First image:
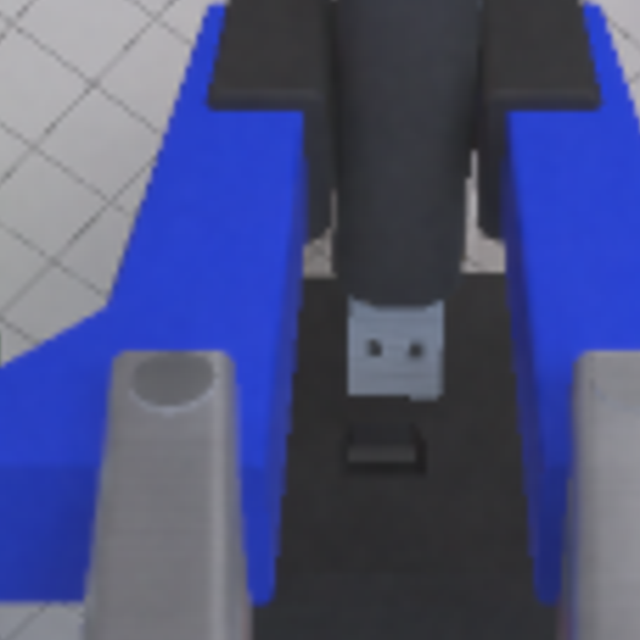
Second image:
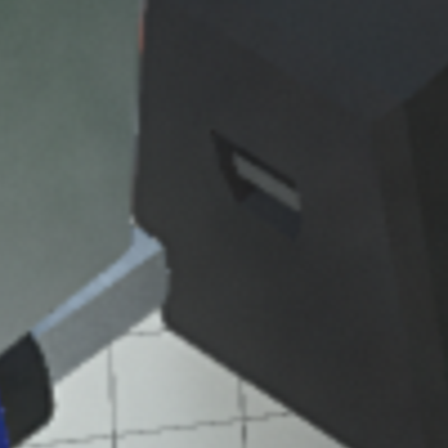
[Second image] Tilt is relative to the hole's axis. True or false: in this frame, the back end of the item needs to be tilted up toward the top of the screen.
False
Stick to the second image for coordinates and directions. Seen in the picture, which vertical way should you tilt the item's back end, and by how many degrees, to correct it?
Down, 3.9°
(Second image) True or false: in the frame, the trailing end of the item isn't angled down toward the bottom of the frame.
True
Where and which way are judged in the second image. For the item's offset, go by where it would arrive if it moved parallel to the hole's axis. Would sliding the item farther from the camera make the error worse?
No
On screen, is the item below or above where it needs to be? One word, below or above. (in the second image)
above
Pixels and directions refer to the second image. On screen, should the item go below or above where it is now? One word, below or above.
below
